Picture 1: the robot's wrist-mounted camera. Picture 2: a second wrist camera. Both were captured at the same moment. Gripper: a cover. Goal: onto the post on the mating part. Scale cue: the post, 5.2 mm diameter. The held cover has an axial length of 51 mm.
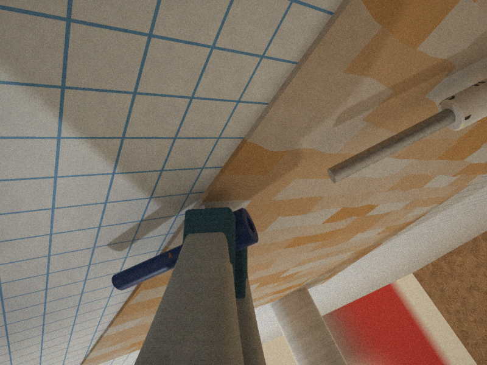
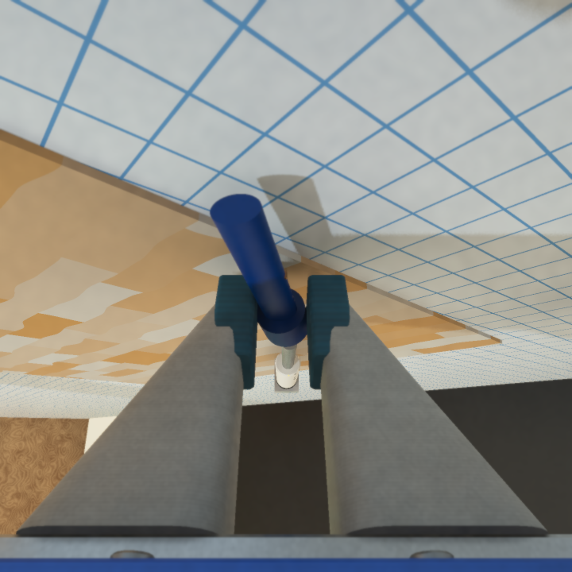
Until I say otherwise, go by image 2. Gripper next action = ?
Tilt the cover's back end 10° to the right and 7° toward the bottom of the picture, pivoting on its leading end. Move the cover 1 mm to the right and 2 mm toward the top of the picture. Then slide it straight on.
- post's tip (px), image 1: (331, 176)
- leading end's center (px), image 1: (250, 224)
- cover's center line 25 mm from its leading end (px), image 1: (183, 254)
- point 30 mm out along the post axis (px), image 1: (249, 218)
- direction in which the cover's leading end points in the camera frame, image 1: [0.89, -0.41, -0.17]
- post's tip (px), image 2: (289, 342)
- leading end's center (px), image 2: (286, 325)
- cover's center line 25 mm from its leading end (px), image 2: (267, 282)
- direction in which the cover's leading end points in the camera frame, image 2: [0.17, 0.45, 0.88]
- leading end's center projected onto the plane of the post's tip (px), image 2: (285, 347)
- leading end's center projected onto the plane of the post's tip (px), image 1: (334, 181)
